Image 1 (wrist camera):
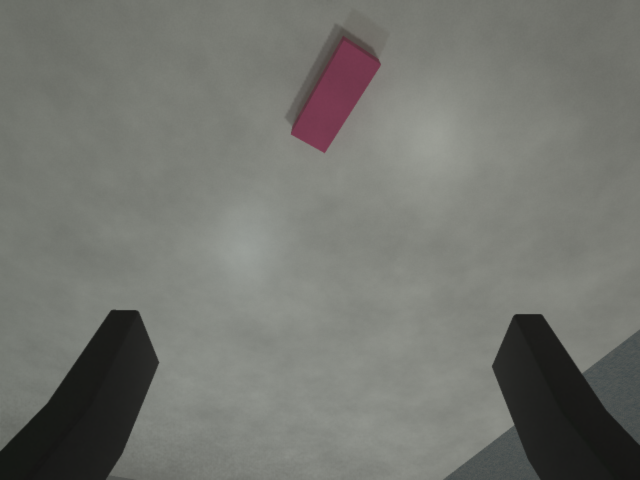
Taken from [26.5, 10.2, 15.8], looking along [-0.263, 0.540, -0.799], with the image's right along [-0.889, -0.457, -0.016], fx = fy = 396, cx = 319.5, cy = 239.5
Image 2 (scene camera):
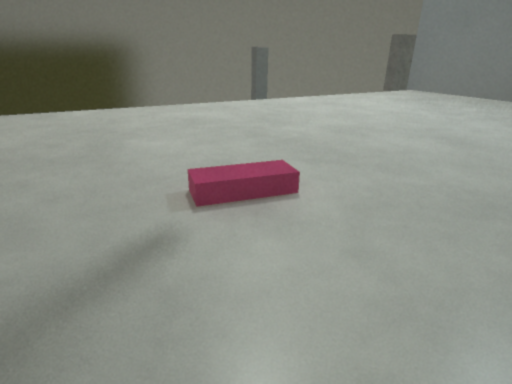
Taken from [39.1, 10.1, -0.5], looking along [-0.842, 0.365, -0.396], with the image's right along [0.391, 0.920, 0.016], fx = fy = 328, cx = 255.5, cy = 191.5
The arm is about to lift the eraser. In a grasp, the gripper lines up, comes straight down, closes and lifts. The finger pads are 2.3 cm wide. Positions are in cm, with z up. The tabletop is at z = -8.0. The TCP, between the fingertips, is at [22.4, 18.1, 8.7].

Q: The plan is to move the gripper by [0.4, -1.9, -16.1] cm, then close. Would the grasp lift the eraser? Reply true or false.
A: true

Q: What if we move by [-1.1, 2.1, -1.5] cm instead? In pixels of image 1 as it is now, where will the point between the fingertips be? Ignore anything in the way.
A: [324, 349]

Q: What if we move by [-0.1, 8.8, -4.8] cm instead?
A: [245, 364]
